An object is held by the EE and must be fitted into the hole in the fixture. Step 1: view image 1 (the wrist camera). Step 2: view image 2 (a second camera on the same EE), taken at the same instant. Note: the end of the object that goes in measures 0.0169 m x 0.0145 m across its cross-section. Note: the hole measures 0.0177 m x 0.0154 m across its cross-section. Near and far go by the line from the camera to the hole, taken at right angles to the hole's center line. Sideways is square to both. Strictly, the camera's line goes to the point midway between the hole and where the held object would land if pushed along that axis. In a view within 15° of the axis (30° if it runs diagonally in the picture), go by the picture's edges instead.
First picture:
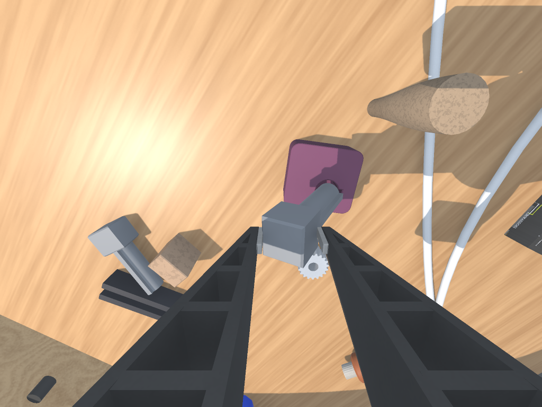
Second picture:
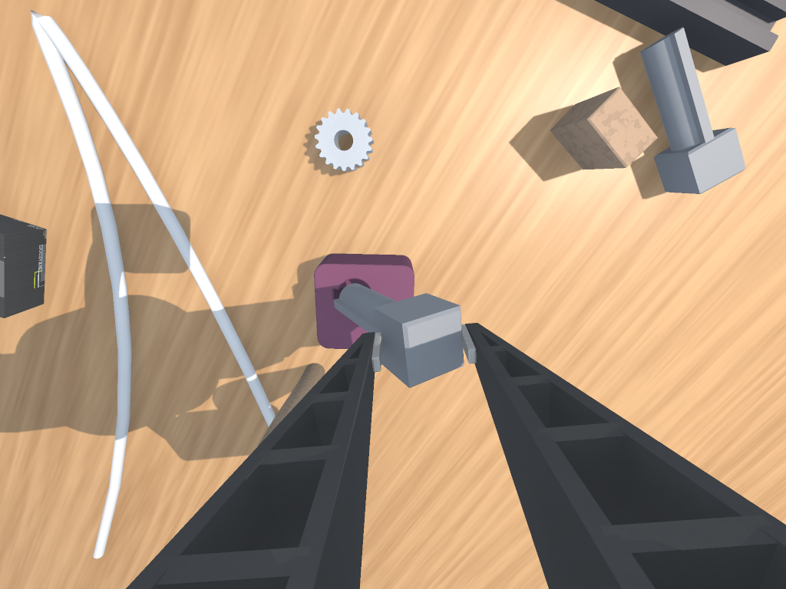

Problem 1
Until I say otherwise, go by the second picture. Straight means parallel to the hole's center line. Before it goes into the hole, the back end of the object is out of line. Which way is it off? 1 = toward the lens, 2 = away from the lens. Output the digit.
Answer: 1
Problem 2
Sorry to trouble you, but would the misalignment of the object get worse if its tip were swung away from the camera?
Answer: Yes
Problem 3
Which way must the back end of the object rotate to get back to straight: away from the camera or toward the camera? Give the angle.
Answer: Away from the camera, 14.3°
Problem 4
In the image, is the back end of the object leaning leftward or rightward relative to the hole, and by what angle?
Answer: Rightward, 24.4°
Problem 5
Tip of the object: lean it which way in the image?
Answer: Right
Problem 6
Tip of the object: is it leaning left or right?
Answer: Left.
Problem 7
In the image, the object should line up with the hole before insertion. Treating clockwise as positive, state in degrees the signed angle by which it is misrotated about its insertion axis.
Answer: -7.4°
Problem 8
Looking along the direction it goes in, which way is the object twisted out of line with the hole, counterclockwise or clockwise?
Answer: It's twisted 7.4° counterclockwise out of line.
